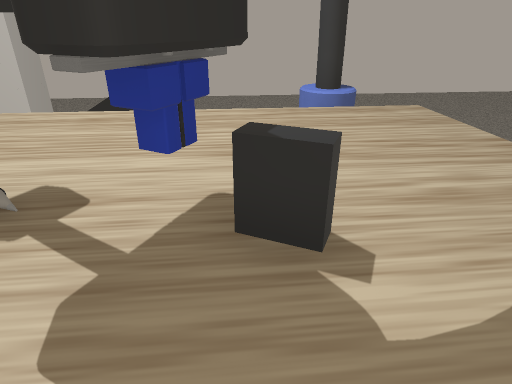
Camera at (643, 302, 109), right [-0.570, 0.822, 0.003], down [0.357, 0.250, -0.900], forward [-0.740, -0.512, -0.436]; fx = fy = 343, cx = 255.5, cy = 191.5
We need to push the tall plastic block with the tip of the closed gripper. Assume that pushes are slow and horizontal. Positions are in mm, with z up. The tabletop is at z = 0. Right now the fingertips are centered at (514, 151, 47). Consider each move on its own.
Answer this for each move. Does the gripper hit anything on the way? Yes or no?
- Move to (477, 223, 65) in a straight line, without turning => Yes
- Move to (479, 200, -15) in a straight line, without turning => Yes
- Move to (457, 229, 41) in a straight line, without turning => Yes
